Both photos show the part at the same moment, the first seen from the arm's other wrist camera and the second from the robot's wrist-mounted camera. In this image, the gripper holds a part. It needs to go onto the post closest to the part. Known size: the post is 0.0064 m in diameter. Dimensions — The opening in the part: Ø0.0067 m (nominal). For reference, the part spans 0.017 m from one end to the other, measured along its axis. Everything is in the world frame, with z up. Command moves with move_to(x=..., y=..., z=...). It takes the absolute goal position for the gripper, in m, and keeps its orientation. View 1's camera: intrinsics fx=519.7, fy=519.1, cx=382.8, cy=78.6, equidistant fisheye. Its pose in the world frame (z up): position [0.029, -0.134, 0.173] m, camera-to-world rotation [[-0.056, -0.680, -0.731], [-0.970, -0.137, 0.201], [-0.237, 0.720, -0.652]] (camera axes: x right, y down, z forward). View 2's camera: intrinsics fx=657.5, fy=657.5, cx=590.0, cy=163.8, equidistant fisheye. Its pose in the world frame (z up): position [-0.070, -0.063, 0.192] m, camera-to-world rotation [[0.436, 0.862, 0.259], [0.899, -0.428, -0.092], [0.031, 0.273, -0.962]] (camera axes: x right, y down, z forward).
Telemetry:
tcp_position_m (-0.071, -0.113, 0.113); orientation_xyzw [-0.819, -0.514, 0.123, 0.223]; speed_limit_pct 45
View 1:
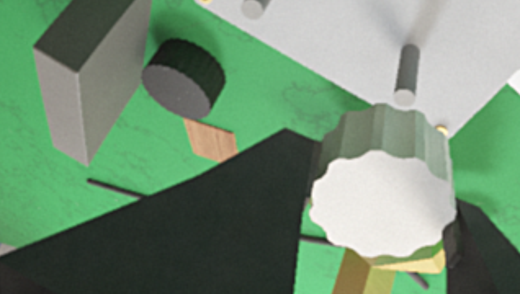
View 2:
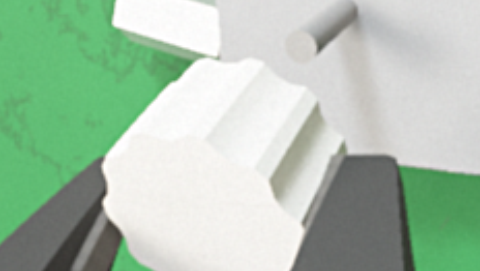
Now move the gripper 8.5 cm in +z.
move_to(x=-0.071, y=-0.113, z=0.198)
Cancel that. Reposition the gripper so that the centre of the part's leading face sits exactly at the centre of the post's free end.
move_to(x=-0.083, y=-0.111, z=0.084)
